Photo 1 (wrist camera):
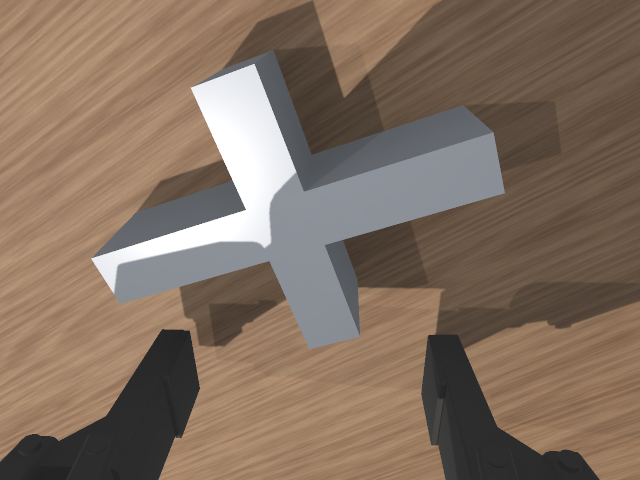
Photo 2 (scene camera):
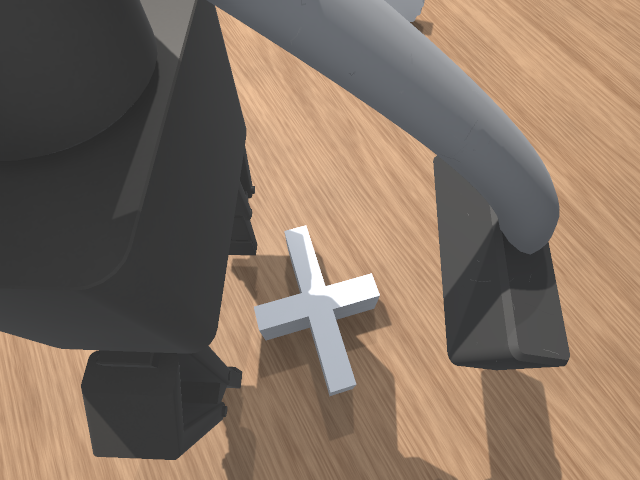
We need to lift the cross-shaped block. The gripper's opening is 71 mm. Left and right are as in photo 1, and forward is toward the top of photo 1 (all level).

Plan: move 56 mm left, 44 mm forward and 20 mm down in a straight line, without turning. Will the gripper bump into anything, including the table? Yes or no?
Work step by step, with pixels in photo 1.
Path of the gripper's tip: (308, 362) to (131, 202)
Height above the table: 15 mm to -5 mm
After 28 mm, a finger hits the cross-shaped block at (357, 293).
Answer: Yes
